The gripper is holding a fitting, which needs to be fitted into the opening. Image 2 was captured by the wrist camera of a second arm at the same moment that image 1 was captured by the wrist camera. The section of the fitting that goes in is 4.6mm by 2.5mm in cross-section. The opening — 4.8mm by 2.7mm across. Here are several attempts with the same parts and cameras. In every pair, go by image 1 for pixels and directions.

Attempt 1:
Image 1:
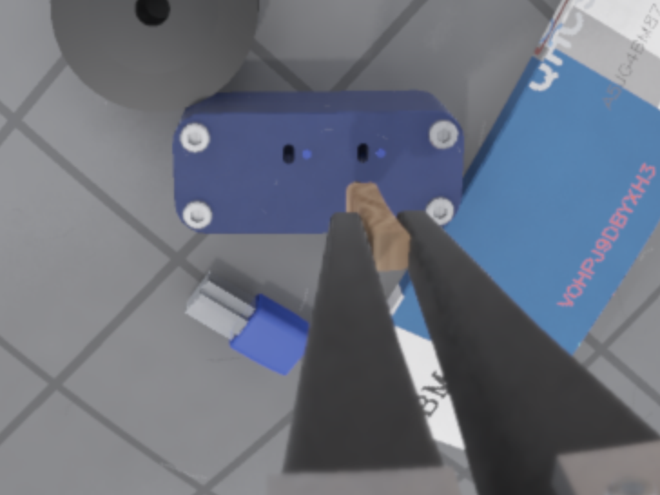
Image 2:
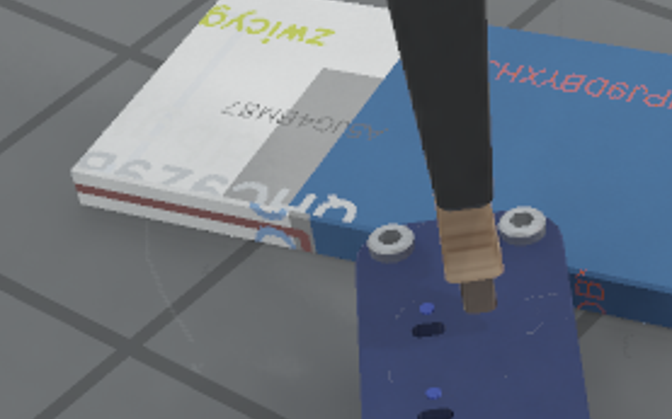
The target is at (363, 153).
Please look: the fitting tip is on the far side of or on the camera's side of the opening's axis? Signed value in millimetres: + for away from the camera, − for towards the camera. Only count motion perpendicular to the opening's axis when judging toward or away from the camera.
+6.6
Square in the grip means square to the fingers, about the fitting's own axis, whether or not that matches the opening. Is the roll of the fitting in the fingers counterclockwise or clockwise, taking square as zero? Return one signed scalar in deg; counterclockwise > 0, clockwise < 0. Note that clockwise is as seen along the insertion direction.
0
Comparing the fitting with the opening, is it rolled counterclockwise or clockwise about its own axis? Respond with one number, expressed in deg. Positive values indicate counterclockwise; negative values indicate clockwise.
0

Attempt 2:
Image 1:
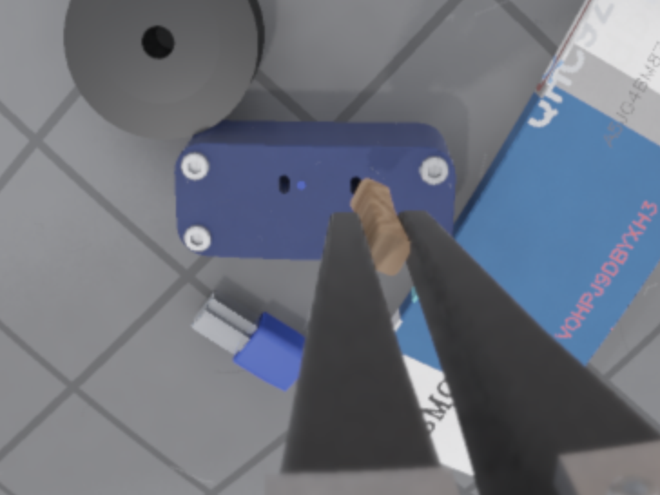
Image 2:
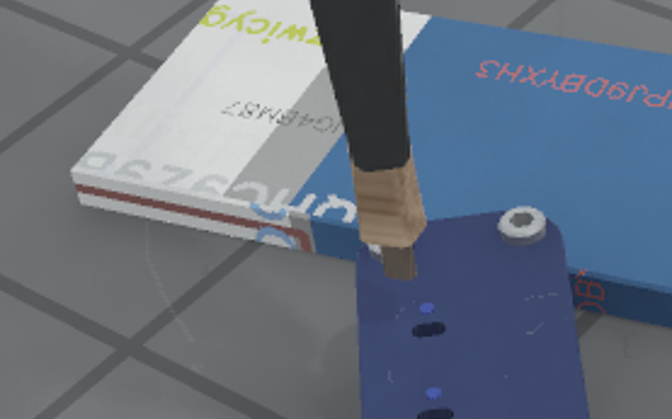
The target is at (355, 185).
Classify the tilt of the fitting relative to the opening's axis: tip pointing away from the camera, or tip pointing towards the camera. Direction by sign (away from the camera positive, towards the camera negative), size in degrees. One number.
0
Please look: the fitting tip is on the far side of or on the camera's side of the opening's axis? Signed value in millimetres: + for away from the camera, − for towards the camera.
-2.5
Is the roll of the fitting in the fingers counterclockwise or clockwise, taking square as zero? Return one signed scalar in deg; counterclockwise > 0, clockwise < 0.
-25
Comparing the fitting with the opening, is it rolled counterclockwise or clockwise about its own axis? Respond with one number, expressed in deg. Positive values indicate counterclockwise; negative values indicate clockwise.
-25

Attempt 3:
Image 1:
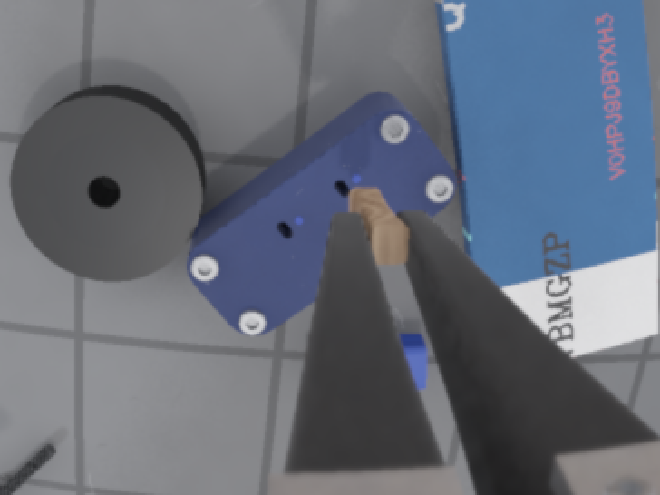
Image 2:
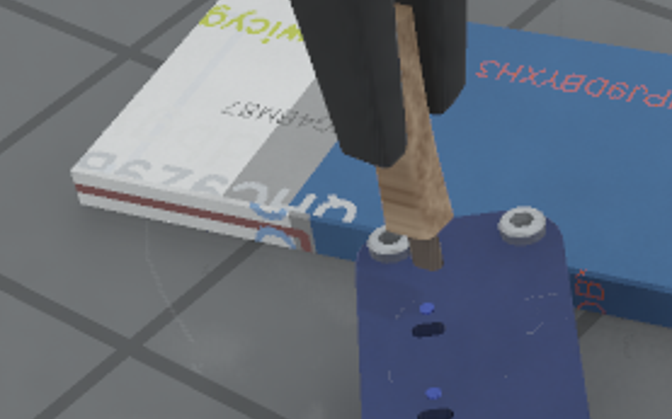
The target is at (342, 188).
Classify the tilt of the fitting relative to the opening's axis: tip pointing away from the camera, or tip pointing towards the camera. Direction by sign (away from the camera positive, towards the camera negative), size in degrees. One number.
+3
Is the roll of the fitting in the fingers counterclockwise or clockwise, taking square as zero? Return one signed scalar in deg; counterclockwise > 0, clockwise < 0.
0
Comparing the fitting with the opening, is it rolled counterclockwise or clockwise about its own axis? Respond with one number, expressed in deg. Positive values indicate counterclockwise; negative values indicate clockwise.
-37
